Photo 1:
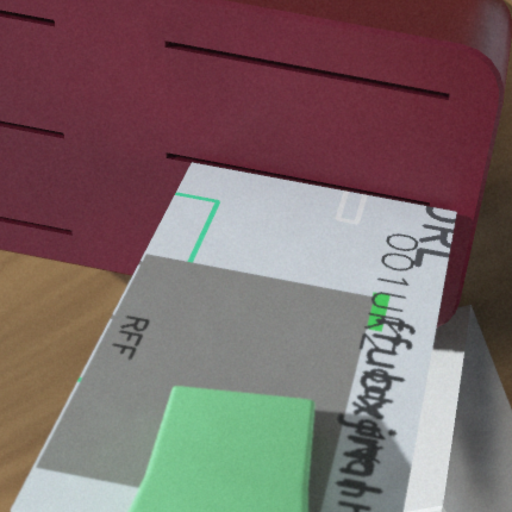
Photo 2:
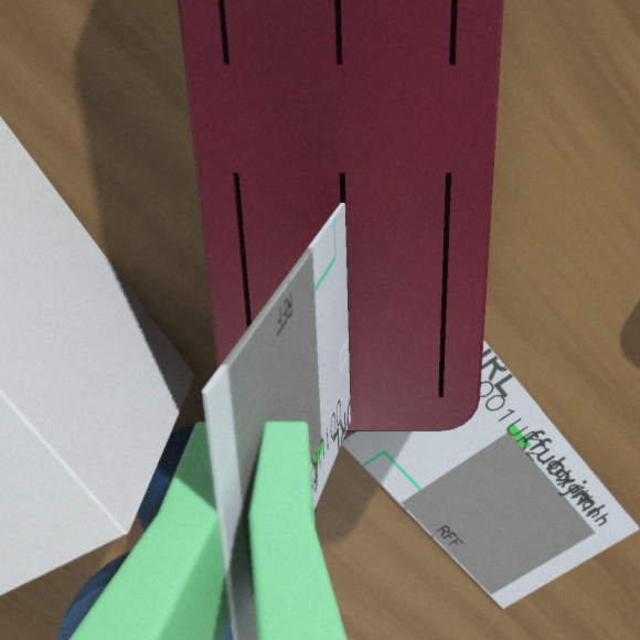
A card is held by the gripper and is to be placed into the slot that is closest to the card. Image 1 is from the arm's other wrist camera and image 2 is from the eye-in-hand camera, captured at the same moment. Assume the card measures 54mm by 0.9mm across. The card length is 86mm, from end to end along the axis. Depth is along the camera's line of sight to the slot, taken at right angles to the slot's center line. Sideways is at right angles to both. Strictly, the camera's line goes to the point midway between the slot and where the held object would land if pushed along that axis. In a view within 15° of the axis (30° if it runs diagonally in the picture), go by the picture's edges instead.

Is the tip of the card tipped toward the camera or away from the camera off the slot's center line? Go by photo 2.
toward
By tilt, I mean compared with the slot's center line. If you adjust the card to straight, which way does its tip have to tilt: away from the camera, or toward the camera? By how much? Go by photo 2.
Away from the camera, 2 degrees
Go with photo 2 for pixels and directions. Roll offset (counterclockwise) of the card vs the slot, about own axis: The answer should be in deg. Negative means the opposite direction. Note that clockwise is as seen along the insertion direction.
0
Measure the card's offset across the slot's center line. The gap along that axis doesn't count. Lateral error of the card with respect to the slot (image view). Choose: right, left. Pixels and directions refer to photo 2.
Right
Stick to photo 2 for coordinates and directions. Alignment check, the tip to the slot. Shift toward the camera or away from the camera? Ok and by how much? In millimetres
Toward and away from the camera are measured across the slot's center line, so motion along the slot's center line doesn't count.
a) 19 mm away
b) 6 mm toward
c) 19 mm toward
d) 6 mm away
b
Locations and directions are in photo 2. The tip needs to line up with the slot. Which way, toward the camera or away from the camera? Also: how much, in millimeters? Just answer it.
toward, 6 mm
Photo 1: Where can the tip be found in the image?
[323, 188]
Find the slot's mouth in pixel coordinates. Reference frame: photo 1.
[297, 180]
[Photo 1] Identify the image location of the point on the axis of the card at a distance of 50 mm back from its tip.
[262, 366]
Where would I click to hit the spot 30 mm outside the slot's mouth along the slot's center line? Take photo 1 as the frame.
[260, 253]
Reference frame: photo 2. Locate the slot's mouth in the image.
[345, 292]
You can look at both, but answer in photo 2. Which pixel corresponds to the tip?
[346, 318]
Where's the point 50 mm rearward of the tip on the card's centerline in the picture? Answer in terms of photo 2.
[289, 429]
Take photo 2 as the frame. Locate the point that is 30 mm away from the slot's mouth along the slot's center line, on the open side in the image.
[338, 349]
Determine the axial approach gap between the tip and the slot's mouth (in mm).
1 mm
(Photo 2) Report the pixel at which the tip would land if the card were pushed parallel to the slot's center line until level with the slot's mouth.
[346, 316]
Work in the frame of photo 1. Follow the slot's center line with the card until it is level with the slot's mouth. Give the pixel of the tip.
[325, 185]
